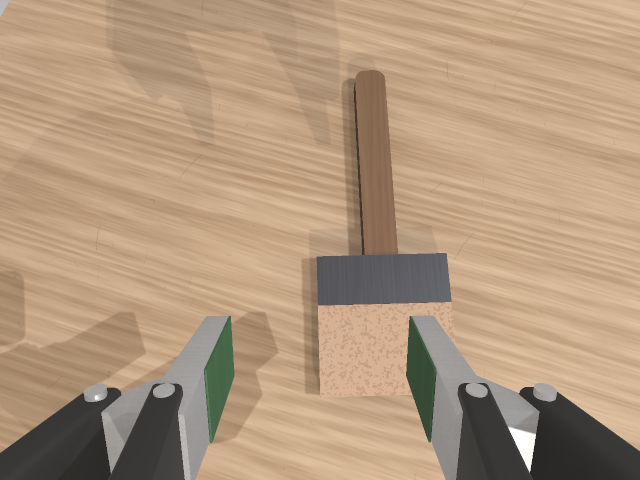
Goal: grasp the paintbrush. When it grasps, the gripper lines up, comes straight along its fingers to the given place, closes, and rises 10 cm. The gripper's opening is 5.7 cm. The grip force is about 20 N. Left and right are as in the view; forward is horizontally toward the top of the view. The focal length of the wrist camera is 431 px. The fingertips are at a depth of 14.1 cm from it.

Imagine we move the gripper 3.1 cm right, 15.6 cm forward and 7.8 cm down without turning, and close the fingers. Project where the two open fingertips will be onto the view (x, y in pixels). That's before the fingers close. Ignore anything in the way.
[324, 75] and [420, 75]

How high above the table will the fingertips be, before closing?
1.5 cm

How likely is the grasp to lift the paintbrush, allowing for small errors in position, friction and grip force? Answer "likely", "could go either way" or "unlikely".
could go either way
